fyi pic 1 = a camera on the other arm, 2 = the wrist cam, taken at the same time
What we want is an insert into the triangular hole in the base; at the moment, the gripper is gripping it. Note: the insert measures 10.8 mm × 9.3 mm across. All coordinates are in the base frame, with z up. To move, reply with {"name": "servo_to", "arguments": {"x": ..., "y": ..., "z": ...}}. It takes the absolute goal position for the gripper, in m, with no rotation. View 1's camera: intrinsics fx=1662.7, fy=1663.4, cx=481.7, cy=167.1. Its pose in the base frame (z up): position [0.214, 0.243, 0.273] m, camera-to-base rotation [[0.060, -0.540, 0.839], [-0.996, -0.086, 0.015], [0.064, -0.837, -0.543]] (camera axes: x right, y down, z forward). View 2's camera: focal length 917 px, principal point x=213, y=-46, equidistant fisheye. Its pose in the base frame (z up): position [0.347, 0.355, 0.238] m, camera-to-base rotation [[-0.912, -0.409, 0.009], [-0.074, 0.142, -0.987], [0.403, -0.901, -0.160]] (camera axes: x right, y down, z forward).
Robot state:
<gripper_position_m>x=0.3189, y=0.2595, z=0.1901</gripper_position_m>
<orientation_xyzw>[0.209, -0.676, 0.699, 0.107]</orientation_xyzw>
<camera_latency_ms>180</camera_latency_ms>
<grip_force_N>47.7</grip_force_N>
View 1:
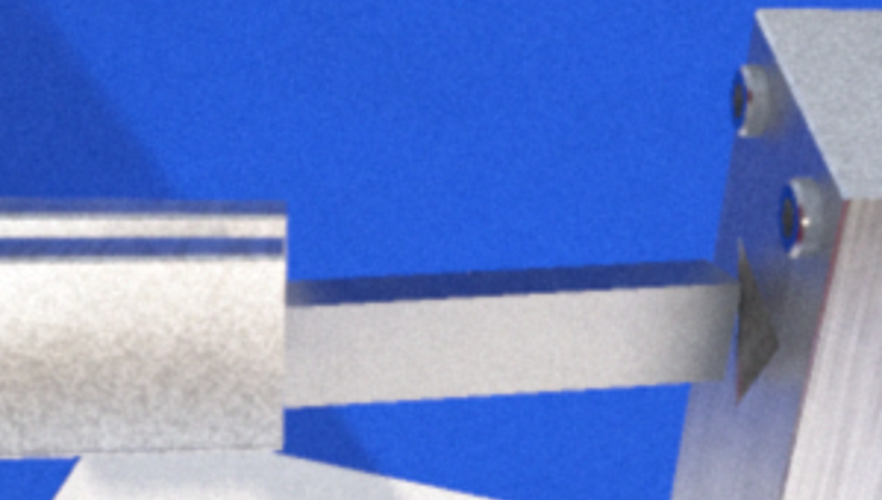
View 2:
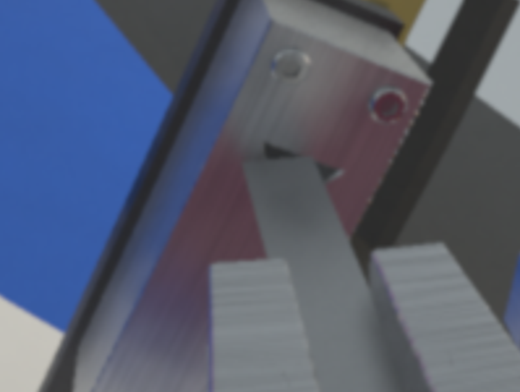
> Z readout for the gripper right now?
0.1901 m
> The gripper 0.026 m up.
{"name": "servo_to", "arguments": {"x": 0.3189, "y": 0.2595, "z": 0.2161}}
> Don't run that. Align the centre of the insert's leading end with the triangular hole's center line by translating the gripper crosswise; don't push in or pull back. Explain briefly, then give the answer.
Now at x=0.3189, y=0.2595, z=0.1901
Move by x=-0.0028, y=-0.0004, z=-0.0001
x: 0.3189 - 0.0028 = 0.3161
y: 0.2595 - 0.0004 = 0.2591
z: 0.1901 - 0.0001 = 0.1900
Answer: {"name": "servo_to", "arguments": {"x": 0.3161, "y": 0.2591, "z": 0.1900}}
